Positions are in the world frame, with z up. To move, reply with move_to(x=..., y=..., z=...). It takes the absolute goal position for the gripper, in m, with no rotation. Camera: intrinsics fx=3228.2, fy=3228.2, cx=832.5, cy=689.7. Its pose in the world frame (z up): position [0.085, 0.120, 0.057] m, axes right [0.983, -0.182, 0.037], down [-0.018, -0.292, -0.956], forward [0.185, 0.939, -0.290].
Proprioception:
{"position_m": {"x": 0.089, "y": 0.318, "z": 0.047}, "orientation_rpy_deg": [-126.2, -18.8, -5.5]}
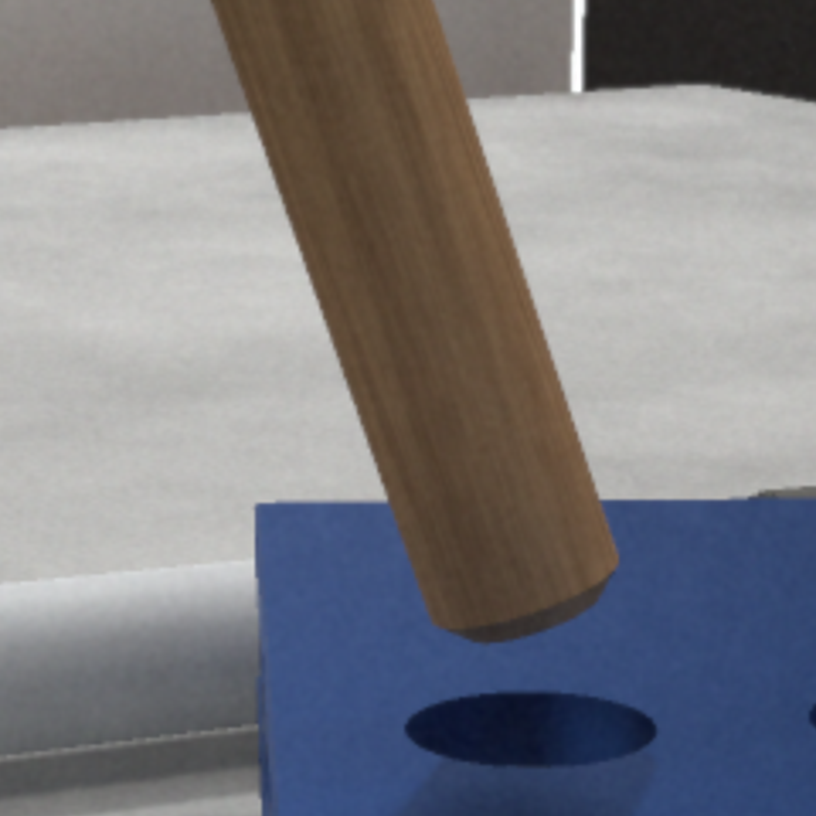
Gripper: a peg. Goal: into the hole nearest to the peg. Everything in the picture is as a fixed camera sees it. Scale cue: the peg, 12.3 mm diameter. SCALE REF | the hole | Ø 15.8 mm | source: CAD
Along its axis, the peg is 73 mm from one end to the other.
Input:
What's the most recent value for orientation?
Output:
[-126.2, -18.8, -5.5]
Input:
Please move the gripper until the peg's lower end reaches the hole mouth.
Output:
move_to(x=0.089, y=0.318, z=0.040)
